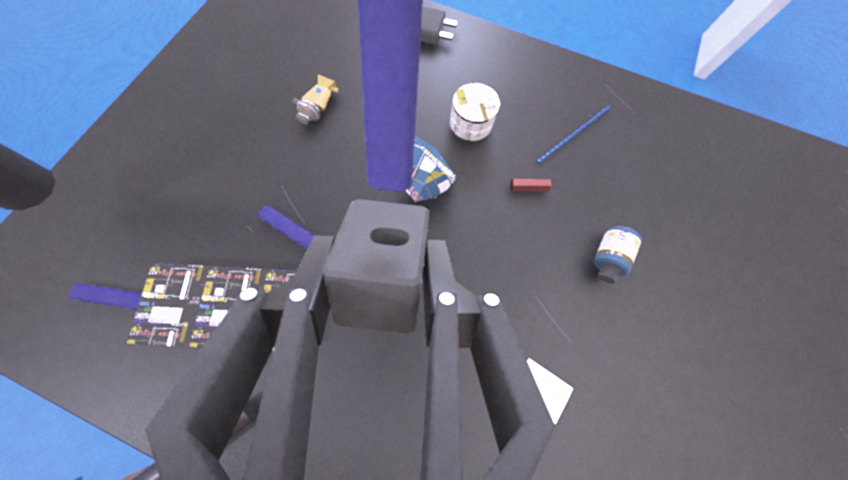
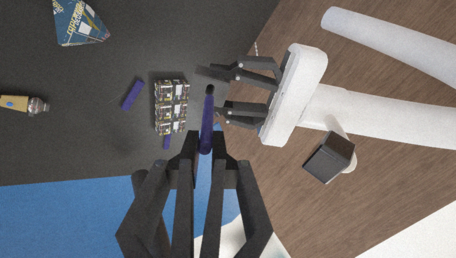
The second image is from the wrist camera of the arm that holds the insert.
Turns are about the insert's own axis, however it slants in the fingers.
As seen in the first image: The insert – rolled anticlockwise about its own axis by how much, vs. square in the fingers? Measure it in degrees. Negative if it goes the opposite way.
-14
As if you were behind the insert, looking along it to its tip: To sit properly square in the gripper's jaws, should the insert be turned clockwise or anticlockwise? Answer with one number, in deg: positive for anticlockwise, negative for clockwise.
14
